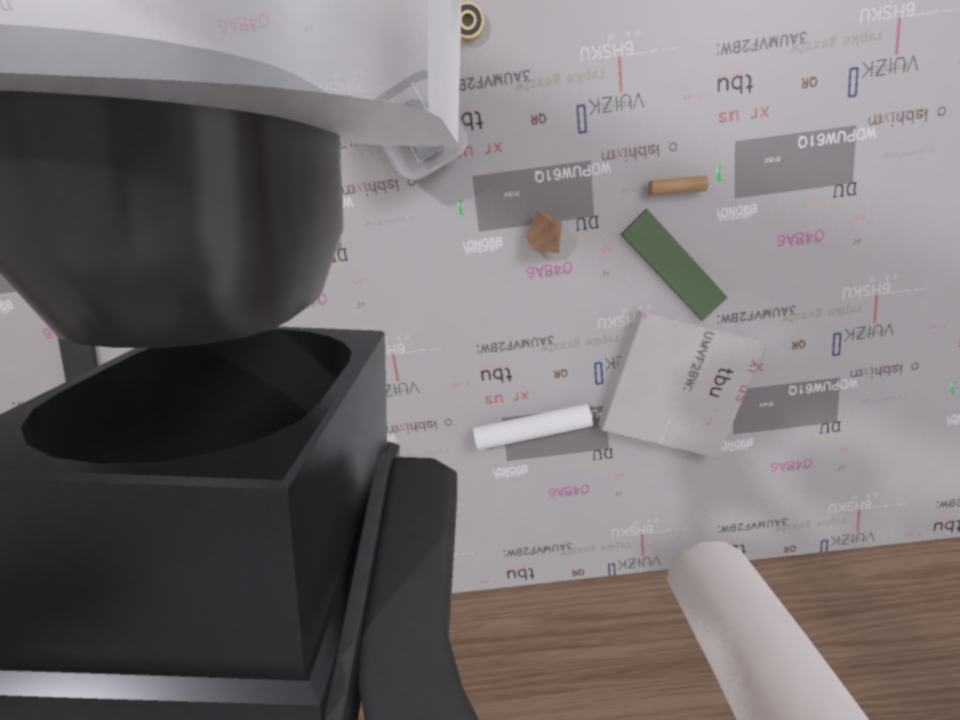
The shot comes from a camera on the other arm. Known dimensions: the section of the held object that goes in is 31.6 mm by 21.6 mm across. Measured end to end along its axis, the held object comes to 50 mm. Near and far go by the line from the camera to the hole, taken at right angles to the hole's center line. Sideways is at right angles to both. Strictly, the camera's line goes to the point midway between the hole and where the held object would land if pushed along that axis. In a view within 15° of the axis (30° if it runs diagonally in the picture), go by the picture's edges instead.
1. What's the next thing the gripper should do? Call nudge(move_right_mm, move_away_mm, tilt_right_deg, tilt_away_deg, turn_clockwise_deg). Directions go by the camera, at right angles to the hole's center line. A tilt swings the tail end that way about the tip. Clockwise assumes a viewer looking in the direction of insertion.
nudge(0.0, -0.1, 0, 0, 0)
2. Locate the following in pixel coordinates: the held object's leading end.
(209, 305)
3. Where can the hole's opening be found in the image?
(218, 375)
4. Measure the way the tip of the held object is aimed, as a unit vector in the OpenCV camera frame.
[-0.04, 0.94, 0.33]
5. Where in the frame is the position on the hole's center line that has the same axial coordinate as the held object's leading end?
(209, 305)
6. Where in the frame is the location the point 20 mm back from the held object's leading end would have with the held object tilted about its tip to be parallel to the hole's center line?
(175, 52)
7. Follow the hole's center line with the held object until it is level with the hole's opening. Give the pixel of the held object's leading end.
(218, 375)
